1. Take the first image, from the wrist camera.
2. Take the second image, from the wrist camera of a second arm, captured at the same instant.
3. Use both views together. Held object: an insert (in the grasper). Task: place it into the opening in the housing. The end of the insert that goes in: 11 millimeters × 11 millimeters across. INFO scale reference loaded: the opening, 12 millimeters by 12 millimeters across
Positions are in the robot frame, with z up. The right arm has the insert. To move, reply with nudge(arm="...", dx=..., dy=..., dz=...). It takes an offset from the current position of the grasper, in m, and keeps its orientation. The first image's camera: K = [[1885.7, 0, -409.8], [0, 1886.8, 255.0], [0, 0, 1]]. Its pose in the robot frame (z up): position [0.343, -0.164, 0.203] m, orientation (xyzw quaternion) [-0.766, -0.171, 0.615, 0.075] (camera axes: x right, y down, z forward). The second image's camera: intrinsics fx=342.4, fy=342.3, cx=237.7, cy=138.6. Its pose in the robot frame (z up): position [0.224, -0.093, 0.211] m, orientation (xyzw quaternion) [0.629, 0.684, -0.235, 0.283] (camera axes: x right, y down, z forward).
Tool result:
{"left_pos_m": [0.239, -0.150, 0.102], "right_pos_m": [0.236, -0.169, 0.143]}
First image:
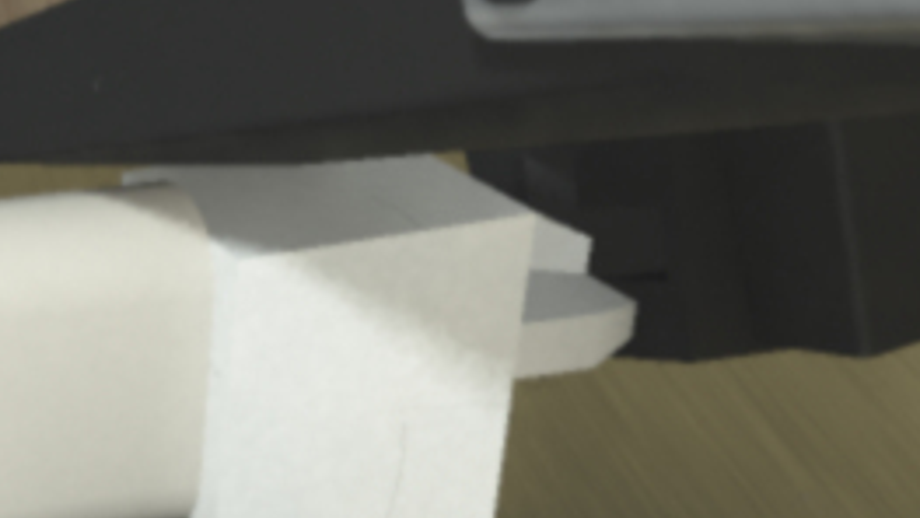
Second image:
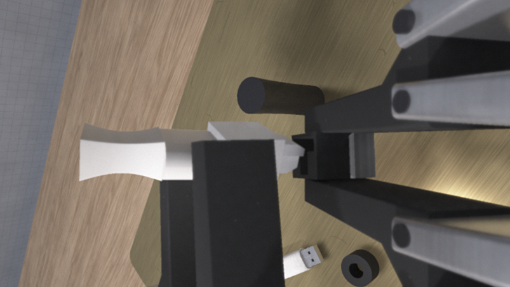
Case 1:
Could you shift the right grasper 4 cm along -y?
nudge(arm="right", dx=0.000, dy=-0.040, dz=0.000)
